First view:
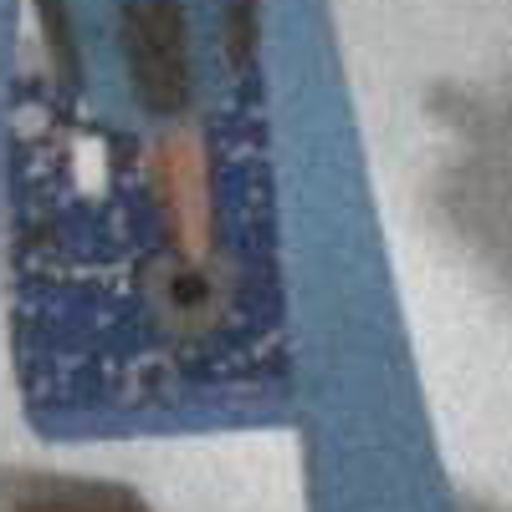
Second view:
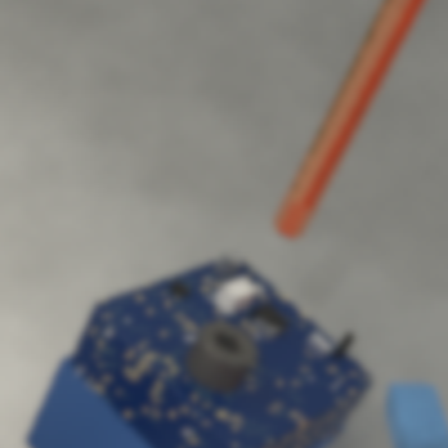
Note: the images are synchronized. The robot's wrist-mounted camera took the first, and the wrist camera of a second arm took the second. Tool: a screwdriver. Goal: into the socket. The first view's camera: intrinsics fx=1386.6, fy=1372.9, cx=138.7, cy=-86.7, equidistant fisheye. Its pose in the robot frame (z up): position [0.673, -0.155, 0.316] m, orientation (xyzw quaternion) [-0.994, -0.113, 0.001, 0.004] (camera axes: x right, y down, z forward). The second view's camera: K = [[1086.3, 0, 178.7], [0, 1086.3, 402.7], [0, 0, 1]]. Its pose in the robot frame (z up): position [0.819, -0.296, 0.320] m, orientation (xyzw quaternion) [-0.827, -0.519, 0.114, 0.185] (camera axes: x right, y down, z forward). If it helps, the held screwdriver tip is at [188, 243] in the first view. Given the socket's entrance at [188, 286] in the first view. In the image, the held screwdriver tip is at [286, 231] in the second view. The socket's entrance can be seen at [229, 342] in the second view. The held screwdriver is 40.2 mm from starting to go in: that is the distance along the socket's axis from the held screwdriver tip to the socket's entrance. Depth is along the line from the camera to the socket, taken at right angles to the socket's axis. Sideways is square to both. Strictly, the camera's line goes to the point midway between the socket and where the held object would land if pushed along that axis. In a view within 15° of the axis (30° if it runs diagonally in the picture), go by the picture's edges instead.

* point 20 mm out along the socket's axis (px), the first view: [187, 256]
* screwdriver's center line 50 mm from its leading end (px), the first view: [169, 130]
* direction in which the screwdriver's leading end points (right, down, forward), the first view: [0.08, 0.52, 0.85]
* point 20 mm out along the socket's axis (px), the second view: [261, 287]
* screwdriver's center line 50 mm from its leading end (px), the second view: [379, 49]
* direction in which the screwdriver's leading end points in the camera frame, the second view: [-0.35, 0.71, 0.61]
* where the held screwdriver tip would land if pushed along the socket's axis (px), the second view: [221, 345]
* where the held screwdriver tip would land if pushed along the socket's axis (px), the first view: [189, 305]
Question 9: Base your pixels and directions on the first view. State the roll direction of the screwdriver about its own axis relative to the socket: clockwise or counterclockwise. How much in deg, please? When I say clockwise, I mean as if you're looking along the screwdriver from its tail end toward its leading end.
Unclear from this view: somewhere between 19° clockwise and 10° counterclockwise. A closer look or another angle would help.
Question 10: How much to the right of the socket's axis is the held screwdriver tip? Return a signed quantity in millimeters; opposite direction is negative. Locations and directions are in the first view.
0.2
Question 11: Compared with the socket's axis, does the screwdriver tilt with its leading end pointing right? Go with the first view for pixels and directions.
yes
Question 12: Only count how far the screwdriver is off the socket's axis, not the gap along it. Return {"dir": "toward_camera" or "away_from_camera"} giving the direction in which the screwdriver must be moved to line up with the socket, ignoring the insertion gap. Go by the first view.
{"dir": "away_from_camera"}
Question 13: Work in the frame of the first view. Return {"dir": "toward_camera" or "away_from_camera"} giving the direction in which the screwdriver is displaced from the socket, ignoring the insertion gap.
{"dir": "toward_camera"}
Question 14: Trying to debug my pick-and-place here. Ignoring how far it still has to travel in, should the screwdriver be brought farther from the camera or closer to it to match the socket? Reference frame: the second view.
Farther
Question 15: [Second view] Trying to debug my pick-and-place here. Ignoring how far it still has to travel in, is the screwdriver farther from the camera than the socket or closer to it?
Closer
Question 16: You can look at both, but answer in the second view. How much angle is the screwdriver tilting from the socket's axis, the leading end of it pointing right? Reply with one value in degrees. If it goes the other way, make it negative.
2
